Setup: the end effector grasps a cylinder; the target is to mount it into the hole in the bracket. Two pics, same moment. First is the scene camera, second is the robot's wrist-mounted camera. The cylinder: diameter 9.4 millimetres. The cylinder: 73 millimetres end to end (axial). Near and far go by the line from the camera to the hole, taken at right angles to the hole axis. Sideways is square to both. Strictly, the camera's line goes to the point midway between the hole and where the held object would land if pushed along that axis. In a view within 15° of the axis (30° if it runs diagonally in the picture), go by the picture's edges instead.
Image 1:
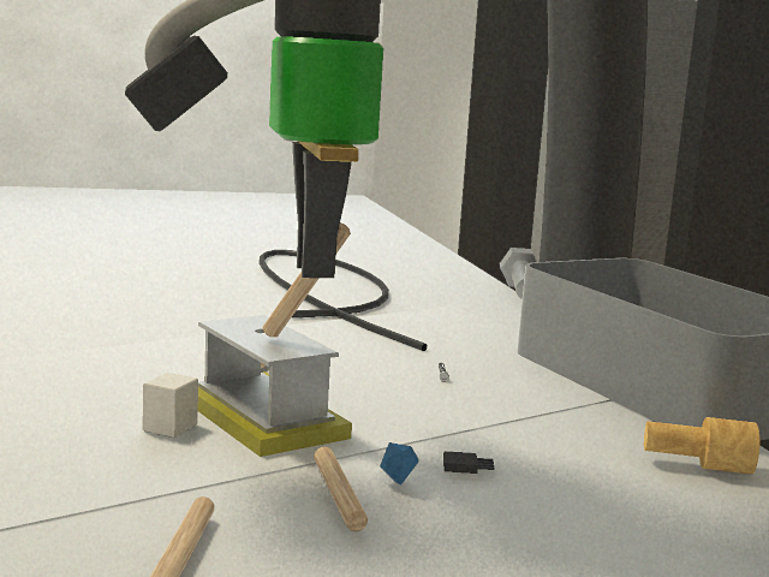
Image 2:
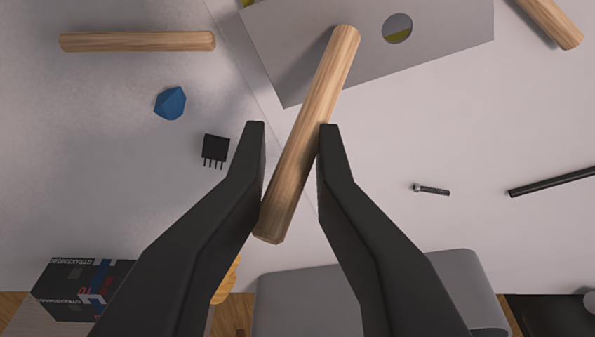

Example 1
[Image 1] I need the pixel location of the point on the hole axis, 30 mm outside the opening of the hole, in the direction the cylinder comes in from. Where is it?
(266, 276)
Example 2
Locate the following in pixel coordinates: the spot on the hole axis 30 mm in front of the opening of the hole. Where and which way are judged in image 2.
(420, 67)
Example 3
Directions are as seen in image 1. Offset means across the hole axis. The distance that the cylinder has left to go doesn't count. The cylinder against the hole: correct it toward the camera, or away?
away
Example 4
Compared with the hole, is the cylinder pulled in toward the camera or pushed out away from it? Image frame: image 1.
Pulled in
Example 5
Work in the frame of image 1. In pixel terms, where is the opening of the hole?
(264, 331)
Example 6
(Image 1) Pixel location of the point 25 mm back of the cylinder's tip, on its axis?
(294, 297)
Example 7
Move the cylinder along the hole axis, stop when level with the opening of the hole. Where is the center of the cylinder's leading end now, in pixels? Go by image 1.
(269, 340)
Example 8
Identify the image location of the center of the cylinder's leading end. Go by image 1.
(269, 332)
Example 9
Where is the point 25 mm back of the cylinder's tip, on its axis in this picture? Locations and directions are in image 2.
(323, 92)
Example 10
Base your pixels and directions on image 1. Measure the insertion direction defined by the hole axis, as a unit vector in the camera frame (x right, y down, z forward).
[-0.06, 0.97, 0.23]
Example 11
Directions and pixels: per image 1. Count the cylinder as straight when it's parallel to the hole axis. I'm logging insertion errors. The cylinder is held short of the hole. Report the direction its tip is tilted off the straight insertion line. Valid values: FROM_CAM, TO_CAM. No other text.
FROM_CAM
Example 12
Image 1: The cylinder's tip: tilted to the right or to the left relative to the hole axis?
Left
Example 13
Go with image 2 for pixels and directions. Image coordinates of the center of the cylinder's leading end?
(348, 32)
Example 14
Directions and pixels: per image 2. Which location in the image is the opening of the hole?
(397, 28)
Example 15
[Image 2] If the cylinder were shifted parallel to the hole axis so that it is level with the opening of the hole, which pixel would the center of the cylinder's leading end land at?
(346, 28)
